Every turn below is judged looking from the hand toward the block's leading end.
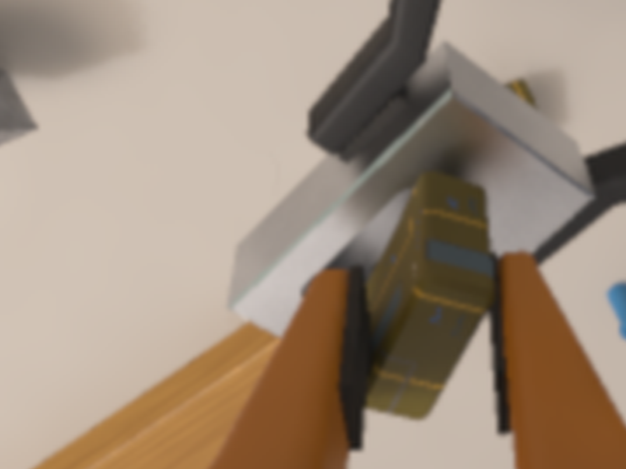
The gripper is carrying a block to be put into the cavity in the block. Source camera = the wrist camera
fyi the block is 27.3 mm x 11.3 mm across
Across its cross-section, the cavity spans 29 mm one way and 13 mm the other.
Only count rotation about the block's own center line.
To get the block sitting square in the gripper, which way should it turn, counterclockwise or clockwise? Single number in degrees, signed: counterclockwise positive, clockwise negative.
27
